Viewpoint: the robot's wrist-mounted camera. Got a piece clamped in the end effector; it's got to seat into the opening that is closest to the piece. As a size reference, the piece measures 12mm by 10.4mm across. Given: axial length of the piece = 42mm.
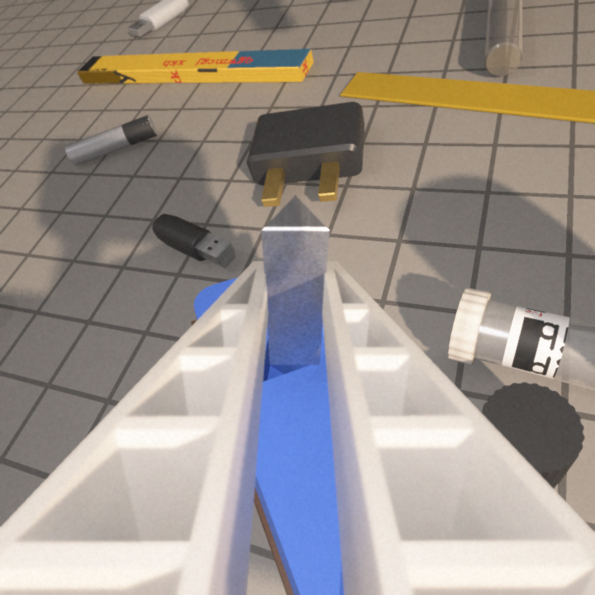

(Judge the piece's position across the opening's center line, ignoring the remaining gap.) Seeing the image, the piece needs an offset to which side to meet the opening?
The left
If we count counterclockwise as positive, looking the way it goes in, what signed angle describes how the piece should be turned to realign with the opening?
23°
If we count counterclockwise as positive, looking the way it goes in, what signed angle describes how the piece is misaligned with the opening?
-23°
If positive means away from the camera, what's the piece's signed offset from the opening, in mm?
-4 mm
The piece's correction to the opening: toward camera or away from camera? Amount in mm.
Away from camera, 4 mm.
